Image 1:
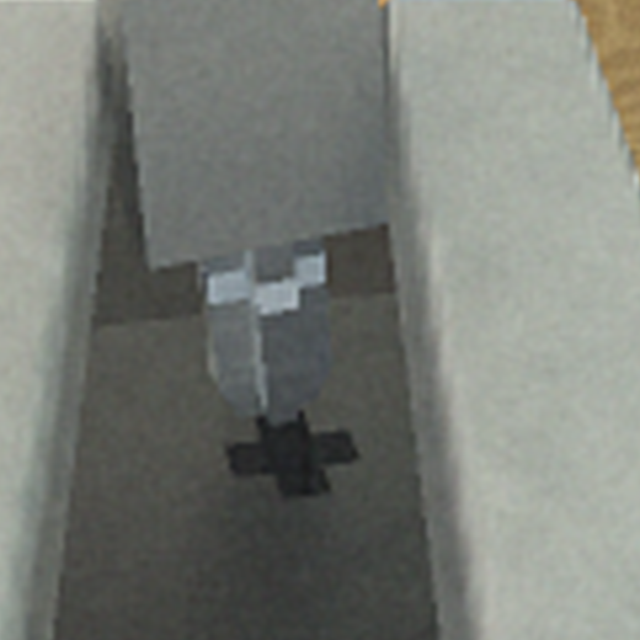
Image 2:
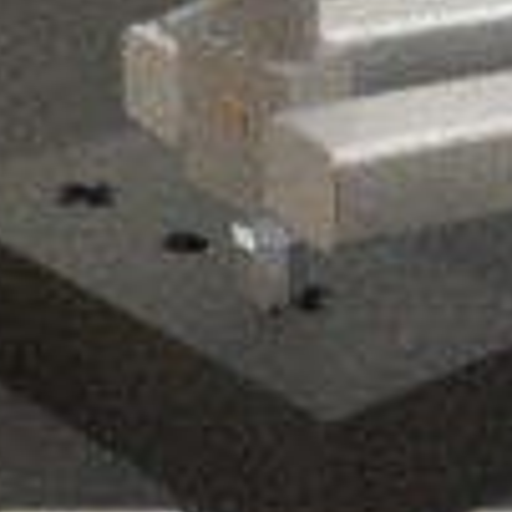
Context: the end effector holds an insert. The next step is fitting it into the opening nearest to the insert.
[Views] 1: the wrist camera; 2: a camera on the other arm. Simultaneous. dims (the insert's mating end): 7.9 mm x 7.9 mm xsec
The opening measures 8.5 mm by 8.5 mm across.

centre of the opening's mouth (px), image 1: (292, 453)
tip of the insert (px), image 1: (274, 403)
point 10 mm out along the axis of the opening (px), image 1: (293, 324)
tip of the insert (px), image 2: (273, 298)
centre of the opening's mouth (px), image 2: (295, 298)
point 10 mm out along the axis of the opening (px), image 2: (297, 215)
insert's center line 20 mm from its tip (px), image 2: (265, 137)
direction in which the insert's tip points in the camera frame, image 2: [0.02, 0.83, 0.56]
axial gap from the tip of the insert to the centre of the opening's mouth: 0.13 cm
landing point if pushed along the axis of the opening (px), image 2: (273, 309)
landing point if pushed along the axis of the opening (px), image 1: (273, 419)

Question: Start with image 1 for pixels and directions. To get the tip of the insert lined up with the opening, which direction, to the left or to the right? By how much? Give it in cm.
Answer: 0.12 cm right

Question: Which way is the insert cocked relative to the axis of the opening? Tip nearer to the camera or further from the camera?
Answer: nearer

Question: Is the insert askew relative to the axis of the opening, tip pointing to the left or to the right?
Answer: right

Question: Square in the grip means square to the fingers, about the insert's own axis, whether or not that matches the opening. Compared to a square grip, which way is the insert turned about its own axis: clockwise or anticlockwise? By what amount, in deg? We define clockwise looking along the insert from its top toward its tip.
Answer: 14° anticlockwise

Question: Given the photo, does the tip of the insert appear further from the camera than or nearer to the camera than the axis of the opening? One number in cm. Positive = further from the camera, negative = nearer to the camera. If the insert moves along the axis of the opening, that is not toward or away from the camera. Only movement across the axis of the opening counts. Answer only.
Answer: +0.34

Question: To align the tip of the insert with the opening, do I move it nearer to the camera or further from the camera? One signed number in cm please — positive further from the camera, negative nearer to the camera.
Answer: -0.34

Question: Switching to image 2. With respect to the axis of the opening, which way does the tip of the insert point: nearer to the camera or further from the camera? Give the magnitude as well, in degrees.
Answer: 8° further

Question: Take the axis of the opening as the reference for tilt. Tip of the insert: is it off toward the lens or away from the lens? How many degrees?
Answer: Away from the lens, 8°

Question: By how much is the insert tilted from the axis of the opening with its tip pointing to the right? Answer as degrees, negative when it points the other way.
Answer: +3

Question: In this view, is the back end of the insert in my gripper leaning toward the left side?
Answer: Yes
